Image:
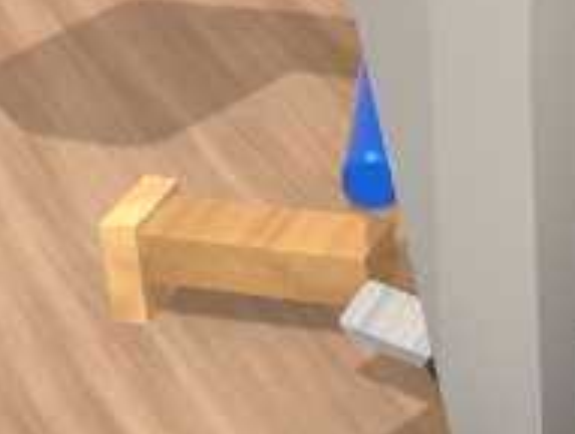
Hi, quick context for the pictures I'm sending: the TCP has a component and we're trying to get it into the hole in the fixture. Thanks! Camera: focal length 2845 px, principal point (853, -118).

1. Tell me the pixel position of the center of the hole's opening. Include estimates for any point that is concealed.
(382, 264)
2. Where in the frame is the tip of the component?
(360, 309)
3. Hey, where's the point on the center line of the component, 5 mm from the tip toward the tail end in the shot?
(393, 322)
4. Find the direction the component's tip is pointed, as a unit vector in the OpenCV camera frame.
[-0.82, -0.21, 0.54]
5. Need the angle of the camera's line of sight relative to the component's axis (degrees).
51
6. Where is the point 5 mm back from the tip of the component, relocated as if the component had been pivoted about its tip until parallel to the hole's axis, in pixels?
(402, 314)
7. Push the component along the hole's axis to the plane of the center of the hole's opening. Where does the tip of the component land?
(350, 308)
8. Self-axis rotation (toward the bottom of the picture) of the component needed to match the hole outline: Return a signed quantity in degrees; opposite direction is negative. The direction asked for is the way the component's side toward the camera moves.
-29
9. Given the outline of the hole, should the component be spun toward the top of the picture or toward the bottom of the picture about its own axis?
up
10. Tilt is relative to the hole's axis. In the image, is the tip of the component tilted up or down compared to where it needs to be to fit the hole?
up
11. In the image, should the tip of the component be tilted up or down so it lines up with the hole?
down
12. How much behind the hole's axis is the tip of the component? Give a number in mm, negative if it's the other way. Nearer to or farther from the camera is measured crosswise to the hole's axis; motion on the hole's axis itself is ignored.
-7.6
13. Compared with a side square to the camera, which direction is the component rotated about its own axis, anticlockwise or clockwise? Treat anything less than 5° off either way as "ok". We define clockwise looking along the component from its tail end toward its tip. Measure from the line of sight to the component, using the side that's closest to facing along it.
clockwise
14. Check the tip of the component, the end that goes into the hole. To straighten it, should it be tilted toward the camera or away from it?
Toward the camera
